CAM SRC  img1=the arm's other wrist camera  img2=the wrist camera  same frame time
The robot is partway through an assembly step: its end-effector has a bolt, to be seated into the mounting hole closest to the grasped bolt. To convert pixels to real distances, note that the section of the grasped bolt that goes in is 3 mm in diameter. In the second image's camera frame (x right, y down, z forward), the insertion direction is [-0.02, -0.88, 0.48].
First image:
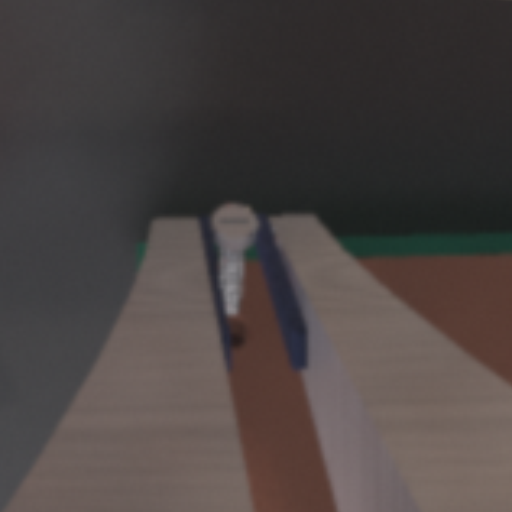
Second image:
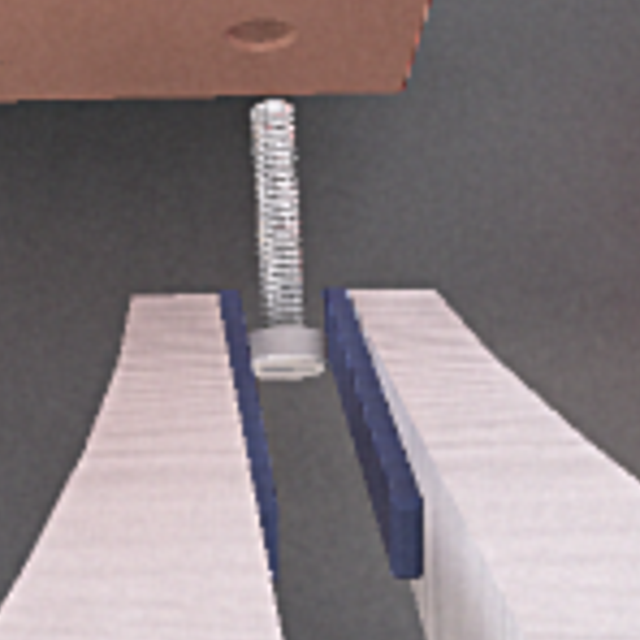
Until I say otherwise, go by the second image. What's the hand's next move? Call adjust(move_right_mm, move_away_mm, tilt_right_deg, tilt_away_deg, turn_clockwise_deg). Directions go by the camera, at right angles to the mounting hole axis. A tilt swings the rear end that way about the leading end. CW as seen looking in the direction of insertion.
adjust(-0.5, -0.5, 0, 0, 0)
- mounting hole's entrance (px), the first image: (232, 330)
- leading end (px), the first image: (229, 306)
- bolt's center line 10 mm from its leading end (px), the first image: (231, 261)
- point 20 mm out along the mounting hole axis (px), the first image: (237, 242)
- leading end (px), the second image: (272, 108)
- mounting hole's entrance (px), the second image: (260, 35)
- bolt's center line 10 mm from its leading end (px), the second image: (279, 245)
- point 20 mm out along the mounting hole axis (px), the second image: (275, 310)
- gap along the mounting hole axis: 5 mm
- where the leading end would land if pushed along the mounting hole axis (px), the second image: (268, 38)
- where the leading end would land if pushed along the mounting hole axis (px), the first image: (227, 328)
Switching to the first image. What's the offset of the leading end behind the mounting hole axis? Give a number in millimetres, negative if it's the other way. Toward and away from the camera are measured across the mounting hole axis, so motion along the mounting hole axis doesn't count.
0
